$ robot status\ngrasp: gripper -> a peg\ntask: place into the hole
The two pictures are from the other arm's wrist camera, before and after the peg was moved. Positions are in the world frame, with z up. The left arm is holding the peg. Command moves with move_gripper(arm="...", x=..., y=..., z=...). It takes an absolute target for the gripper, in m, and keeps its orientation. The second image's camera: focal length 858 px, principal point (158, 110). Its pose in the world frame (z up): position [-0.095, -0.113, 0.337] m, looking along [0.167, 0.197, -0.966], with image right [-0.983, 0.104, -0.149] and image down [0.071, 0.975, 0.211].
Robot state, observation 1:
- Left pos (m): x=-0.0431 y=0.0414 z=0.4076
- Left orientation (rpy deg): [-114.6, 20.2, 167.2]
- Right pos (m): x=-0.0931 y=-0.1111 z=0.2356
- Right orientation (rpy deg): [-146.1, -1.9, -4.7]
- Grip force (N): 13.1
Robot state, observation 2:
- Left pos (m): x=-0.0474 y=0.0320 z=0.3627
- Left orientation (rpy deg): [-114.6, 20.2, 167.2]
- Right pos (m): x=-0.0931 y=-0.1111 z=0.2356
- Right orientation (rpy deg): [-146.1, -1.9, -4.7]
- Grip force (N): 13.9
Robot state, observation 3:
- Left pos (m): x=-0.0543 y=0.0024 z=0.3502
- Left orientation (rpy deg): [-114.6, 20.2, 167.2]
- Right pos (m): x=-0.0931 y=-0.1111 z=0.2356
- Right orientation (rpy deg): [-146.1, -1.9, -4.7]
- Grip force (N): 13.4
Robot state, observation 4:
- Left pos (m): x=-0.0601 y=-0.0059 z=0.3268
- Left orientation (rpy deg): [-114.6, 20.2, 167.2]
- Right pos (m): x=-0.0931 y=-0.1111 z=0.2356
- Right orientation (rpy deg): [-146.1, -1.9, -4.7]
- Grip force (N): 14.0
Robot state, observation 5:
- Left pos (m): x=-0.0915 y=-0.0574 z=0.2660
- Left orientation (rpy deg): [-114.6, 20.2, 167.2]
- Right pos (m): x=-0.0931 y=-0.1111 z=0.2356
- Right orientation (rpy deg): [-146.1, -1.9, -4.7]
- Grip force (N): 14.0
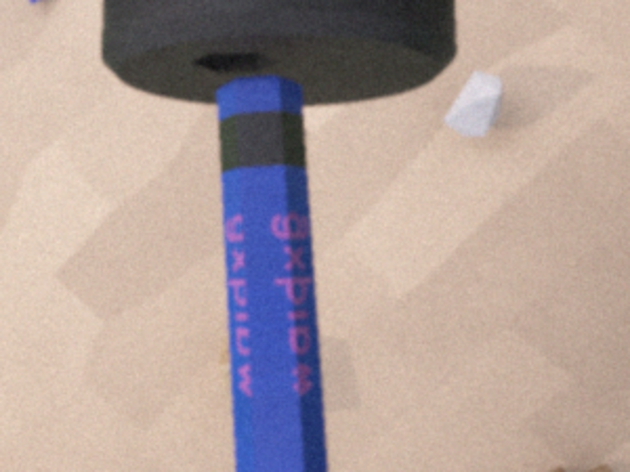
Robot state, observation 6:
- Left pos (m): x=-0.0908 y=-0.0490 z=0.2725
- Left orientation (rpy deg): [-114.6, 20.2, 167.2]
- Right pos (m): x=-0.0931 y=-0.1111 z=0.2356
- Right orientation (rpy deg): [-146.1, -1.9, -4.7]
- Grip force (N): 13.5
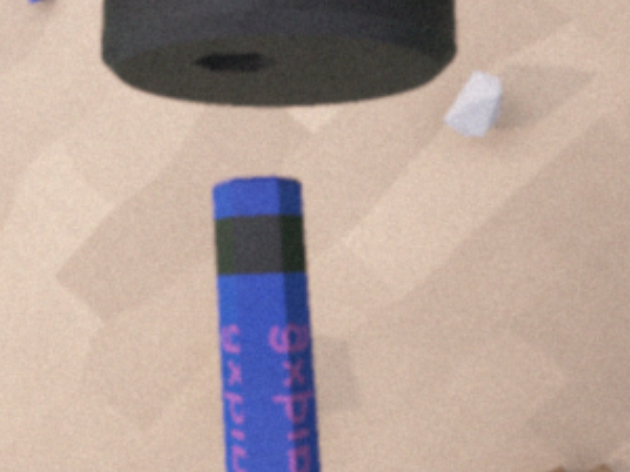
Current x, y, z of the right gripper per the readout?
x=-0.0931 y=-0.1111 z=0.2356
